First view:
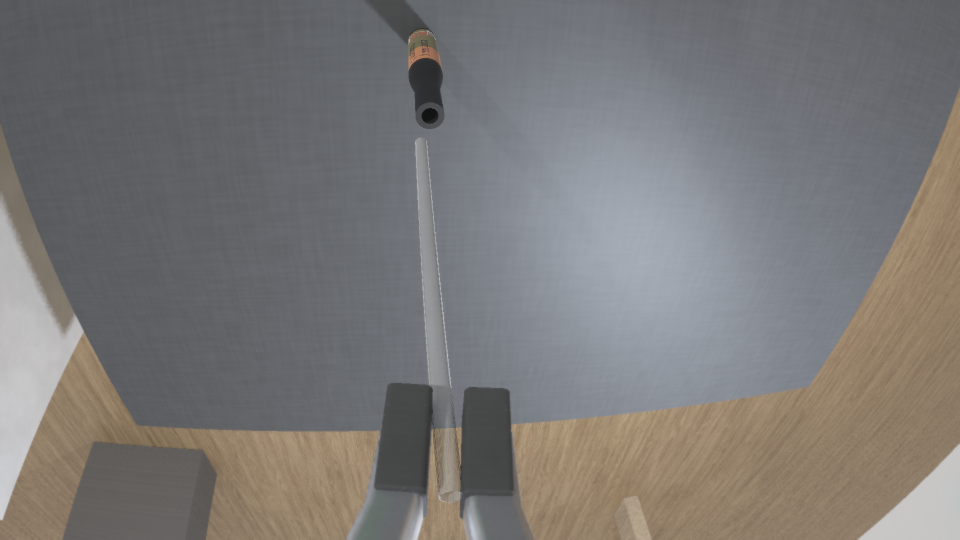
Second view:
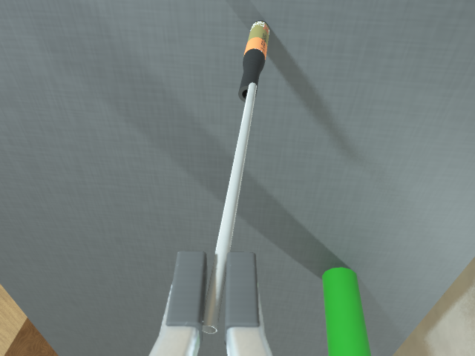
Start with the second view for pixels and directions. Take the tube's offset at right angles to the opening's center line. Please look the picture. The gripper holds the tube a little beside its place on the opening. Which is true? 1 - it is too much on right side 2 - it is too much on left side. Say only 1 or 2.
1

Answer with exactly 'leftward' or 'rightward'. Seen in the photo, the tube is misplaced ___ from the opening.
rightward

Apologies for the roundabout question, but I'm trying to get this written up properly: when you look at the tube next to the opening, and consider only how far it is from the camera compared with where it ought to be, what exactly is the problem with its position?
It's too close to the camera

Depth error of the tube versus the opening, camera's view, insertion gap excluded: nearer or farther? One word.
nearer
